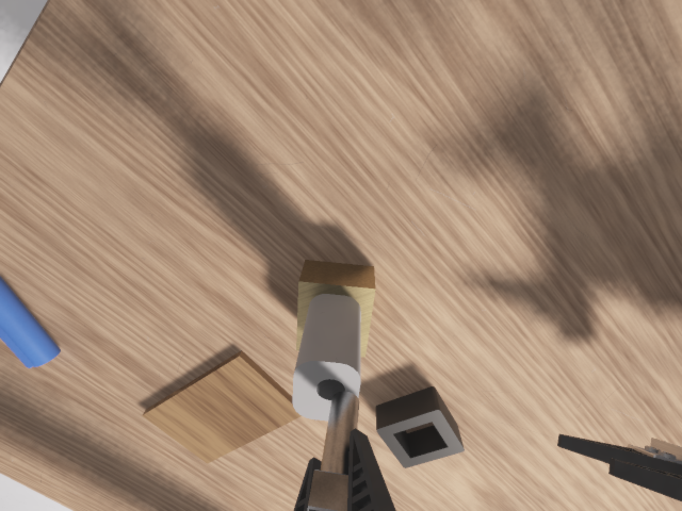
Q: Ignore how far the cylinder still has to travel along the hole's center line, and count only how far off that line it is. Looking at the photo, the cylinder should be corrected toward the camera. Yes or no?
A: Yes
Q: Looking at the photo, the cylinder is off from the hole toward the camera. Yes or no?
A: No
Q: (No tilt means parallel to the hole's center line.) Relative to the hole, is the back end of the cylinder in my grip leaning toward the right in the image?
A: No
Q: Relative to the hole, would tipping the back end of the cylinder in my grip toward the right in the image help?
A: Yes
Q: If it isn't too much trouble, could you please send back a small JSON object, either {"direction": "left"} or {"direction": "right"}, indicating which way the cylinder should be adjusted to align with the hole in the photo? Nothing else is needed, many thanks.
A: {"direction": "left"}
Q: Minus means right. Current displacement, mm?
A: -5.8 mm
